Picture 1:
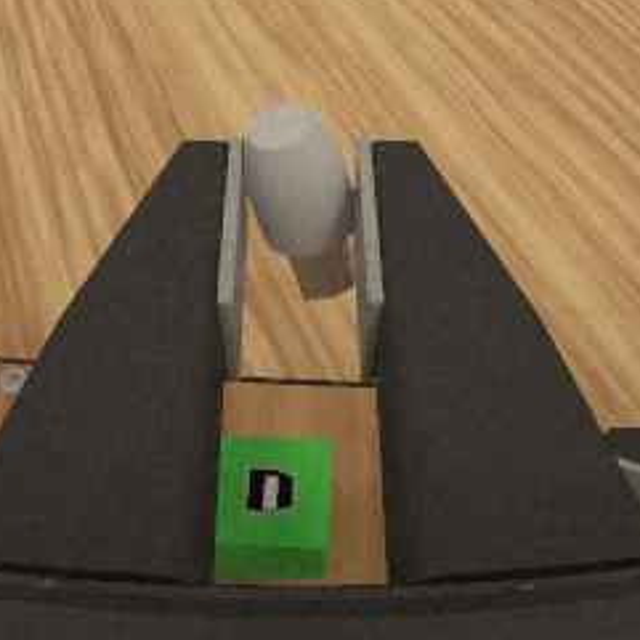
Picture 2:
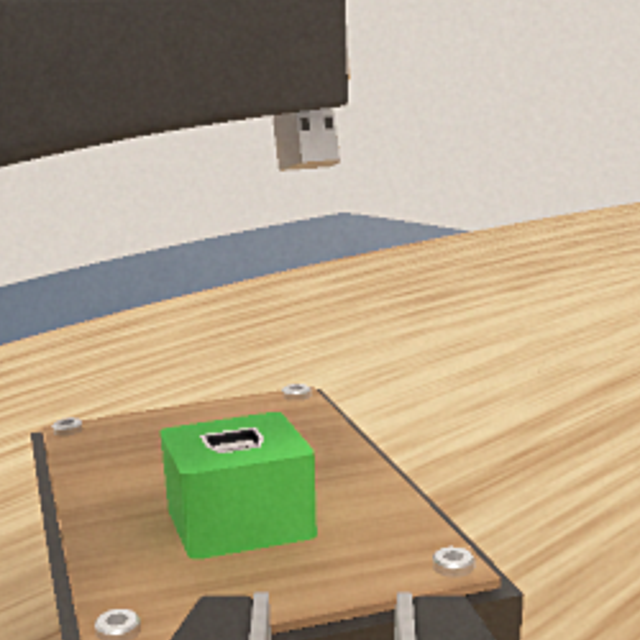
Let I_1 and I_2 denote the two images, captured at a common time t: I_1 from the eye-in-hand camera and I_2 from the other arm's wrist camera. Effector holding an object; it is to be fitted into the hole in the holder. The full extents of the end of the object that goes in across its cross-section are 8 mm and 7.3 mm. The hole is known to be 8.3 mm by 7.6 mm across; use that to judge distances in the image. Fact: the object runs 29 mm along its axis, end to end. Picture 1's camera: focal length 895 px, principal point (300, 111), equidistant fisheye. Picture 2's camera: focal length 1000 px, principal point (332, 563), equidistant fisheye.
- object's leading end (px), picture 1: (329, 276)
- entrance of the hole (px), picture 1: (270, 490)
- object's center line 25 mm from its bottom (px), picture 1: (287, 149)
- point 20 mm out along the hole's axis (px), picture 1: (267, 433)
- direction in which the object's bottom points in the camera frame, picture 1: [0.23, 0.75, 0.62]
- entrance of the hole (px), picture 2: (234, 440)
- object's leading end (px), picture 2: (312, 166)
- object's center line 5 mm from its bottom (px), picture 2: (308, 132)
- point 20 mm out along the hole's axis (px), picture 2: (226, 322)
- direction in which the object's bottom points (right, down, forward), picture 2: [0.11, 0.95, 0.29]
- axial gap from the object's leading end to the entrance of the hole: 44.4 mm
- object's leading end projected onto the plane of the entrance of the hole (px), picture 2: (321, 448)
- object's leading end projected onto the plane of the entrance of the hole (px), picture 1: (323, 433)

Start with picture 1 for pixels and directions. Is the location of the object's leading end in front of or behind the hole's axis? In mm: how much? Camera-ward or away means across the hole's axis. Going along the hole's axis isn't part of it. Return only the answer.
behind, 11.6 mm

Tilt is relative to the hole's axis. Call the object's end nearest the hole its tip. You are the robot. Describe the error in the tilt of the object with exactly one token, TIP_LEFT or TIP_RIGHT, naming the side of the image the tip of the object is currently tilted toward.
TIP_RIGHT

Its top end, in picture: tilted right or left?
left

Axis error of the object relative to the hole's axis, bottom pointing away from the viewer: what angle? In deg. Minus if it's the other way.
0

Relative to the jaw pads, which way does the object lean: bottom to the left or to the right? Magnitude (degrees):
right, 13 deg

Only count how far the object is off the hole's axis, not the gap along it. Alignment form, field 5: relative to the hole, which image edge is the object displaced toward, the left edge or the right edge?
Right edge

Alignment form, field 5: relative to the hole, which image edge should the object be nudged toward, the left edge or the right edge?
Left edge

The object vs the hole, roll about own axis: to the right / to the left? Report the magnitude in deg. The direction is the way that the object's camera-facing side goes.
right, 3 deg

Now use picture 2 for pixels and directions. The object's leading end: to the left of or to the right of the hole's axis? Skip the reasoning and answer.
right
